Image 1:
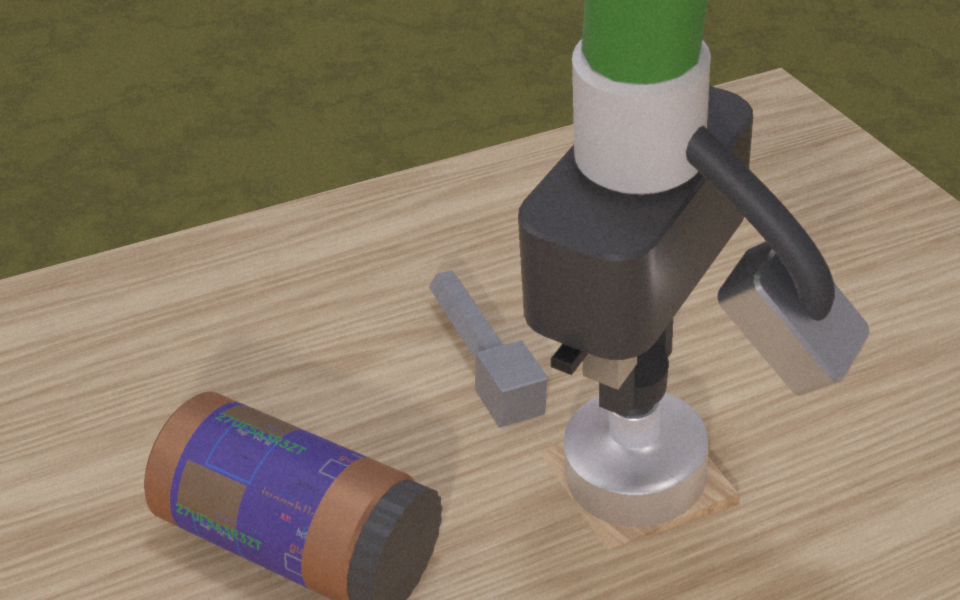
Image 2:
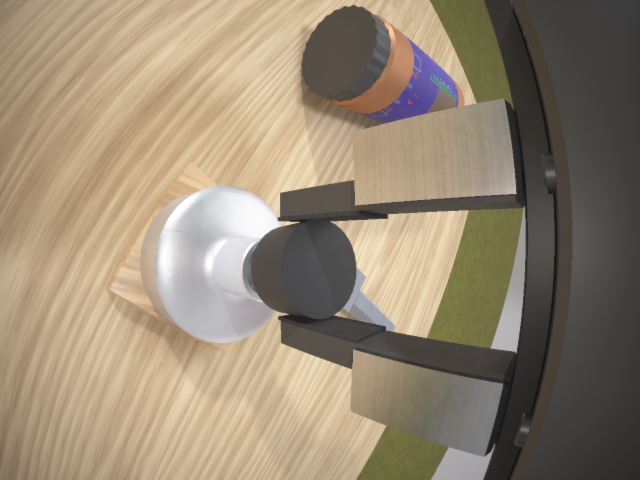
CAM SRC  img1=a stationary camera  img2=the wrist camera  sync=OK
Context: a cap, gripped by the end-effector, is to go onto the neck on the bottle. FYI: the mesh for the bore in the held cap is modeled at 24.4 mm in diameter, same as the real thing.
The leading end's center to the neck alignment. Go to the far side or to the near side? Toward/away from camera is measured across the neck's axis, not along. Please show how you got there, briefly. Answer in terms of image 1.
Image 1: leading end at [635, 384], neck at [633, 401]
Image 2: leading end at [289, 269], neck at [268, 270]
Let g be the gap along the axis, d the offset away from image 1's camera, and s the offset to the right in image 1
s ≈ 1.0 mm
In image 1 it looks 7.6 mm out along the axis: 0.69 g + 0.72 d = 7.6
In image 2 it looks -1.0 mm across the axis (down is positive): 0.79 d + 0.62 s = -1.0
Solving: g = 13.2 mm, d = -2.1 mm
So: Far side
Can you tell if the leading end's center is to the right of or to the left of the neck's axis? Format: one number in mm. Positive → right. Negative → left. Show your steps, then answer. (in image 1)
Leading end at [635, 384], neck at [633, 401]
Gap along the axis ≈ 13.1 mm
Pushed straight on, it lands at [636, 404]
Its miss has a component of 2.3 px right
Scale that way ≈ 2.19 px/mm
Offset = 2.3 / 2.19 = 1.1 mm
So: 1.1
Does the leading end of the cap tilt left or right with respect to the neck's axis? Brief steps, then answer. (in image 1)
Leading end at [635, 384]
10 mm back along its center line: [636, 370]
If it were straight, that would be at [635, 368]
The difference has a component of 1.4 px right
At about 2.25 px/mm, that's 1.4 / 2.25 = 0.6 mm
Its tail end leans asin(0.6 / 10) = 3° that way, so its leading end points left
So: Left
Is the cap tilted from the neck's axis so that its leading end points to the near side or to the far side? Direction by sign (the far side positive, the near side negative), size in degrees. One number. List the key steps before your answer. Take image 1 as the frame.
Leading end at [635, 384]
10 mm back along its center line: [636, 370]
If it were straight, that would be at [635, 368]
The difference has a component of 2.2 px to the near side
At about 1.59 px/mm, that's 2.2 / 1.59 = 1.4 mm
Its tail end leans asin(1.4 / 10) = 8° that way, so its leading end points to the far side
So: 8
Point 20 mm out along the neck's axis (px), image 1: [632, 370]
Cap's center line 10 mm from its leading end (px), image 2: [308, 269]
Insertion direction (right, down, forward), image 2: [-0.73, 0.00, 0.69]
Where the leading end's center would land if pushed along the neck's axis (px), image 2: [264, 266]
